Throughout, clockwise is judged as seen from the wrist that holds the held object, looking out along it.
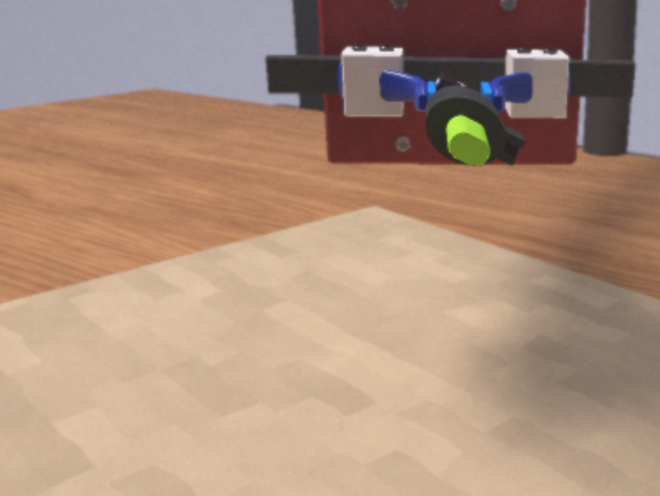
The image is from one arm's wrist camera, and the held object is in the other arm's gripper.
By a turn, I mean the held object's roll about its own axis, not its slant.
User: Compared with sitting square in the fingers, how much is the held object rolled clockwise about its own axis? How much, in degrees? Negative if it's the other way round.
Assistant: -27
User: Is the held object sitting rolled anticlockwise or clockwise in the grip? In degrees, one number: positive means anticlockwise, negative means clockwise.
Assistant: 27
